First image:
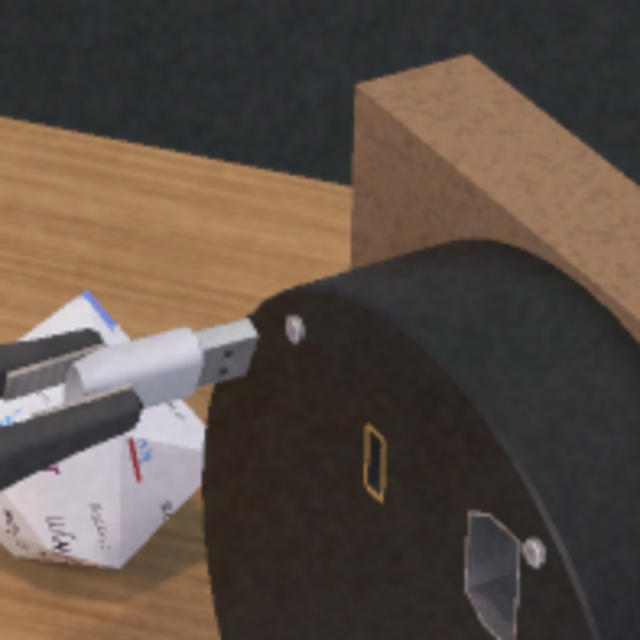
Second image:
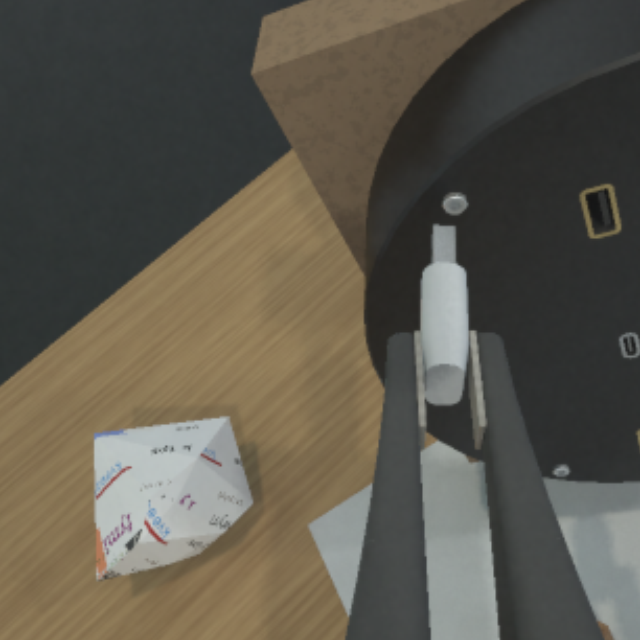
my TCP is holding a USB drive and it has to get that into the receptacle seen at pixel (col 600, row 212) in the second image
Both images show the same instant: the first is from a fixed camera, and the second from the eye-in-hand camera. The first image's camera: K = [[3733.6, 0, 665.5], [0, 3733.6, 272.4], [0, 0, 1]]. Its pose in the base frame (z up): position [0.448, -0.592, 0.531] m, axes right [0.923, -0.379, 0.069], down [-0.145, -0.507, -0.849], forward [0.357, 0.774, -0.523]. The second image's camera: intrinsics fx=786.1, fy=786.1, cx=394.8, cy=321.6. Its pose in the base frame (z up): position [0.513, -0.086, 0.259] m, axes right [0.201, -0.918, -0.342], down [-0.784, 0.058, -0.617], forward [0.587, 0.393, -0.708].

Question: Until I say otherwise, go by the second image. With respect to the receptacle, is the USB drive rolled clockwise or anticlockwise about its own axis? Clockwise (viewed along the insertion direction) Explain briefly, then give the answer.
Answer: Across its tip, its midline runs from x=431, y=246 to x=453, y=247
Matched to the receptacle, that would run from x=432, y=249 to x=453, y=244
So it's rolled about 21° clockwise
Answer: Clockwise
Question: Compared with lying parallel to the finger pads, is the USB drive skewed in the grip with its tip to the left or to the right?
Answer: Right
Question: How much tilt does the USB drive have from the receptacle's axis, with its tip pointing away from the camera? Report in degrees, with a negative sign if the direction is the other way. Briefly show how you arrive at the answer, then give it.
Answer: If it were straight, the USB drive would be seen about 43° from end-on
It's seen about 43° from end-on
Its rear end leans 43 - 43 = 0°
Answer: 0
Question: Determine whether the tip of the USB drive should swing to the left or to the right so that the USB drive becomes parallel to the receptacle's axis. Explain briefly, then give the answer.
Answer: Tip at x=442, y=246
30 mm back along its center line: x=443, y=360
If it were straight, that would be at x=450, y=361
The difference has a component of 5.9 px to the left
At about 5.52 px/mm, that's 5.9 / 5.52 = 1.1 mm
Its rear end leans asin(1.1 / 30) = 2° that way, so its tip points to the right
Answer: Left
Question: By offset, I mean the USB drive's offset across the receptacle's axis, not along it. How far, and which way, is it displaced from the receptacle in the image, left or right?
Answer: 33.1 mm left
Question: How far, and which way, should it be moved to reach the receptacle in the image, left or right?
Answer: 33.1 mm right
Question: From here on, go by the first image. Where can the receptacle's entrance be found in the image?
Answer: x=375, y=463
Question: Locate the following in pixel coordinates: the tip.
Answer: x=248, y=346
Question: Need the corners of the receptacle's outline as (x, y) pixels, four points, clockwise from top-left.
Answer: x=369, y=428, x=382, y=441, x=380, y=497, x=367, y=484
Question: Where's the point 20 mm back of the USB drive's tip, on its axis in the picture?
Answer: x=150, y=371
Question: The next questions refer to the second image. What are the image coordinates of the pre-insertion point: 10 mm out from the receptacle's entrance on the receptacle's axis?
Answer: x=609, y=244
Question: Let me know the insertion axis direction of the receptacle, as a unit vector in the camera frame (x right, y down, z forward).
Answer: [-0.01, -0.75, 0.66]
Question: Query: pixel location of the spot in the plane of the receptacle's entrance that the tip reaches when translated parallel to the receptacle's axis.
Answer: x=440, y=220
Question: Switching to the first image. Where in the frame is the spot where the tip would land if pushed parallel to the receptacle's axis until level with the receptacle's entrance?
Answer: x=286, y=335
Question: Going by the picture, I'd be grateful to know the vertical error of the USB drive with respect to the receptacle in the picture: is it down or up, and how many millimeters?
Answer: Up, 27.5 mm
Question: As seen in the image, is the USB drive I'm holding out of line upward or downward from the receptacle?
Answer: upward
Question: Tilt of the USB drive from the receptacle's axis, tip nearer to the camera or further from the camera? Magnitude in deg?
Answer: Nearer, 1 degree
